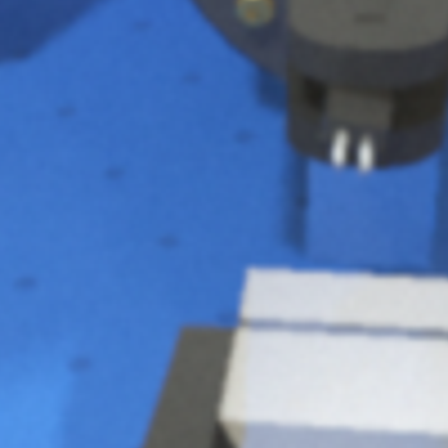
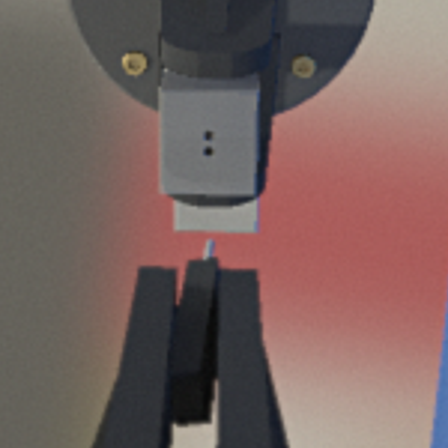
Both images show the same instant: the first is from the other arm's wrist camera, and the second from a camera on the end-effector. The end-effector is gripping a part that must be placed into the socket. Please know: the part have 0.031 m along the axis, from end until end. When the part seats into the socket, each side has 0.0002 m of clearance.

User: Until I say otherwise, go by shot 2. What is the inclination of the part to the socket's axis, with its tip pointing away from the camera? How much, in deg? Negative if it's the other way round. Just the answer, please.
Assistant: 0
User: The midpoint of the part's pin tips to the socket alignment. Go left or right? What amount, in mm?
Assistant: left, 1.1 mm
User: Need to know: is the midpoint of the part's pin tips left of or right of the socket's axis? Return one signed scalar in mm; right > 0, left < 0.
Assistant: 1.1
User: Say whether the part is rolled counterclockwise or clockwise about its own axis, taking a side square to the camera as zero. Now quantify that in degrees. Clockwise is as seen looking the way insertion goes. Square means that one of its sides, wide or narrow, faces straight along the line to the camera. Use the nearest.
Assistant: Can't tell exactly from this view: probably between 5° clockwise and 26° counterclockwise. A closer look or another angle would help.
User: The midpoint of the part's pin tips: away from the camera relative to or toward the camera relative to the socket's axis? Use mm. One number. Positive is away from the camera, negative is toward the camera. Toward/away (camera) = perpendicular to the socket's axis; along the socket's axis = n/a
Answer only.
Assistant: -2.2
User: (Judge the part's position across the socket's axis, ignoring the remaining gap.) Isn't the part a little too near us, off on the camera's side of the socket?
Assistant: Yes
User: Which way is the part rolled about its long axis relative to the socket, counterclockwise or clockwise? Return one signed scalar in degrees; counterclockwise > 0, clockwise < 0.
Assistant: 12
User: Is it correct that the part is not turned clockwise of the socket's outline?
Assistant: Yes
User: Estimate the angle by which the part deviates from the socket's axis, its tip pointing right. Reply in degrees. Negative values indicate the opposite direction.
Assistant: 4
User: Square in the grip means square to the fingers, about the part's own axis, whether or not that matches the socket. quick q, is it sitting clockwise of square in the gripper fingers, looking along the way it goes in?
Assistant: no
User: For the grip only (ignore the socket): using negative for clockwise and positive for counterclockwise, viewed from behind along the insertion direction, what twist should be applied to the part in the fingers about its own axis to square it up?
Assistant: -12°
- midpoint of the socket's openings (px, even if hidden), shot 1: (357,356)
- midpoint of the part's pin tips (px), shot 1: (351,170)
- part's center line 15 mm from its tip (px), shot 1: (358,100)
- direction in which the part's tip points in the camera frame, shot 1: [-0.04, 0.41, -0.91]
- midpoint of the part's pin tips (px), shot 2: (212,252)
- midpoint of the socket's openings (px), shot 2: (209,143)
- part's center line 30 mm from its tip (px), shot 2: (188,393)
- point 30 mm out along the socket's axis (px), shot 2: (204,240)
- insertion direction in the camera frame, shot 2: [0.04, -0.34, 0.94]
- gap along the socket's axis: 37.3 mm
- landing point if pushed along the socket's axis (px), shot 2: (217,130)
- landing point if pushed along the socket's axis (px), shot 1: (328,368)
